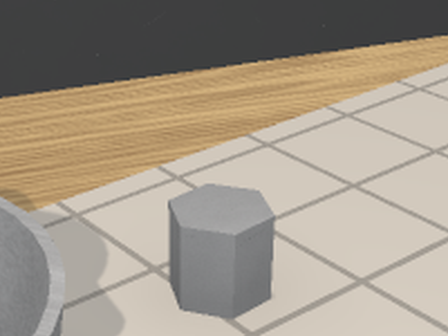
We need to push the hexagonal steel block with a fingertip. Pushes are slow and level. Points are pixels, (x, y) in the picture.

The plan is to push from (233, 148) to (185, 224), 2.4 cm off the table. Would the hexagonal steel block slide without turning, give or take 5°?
No.
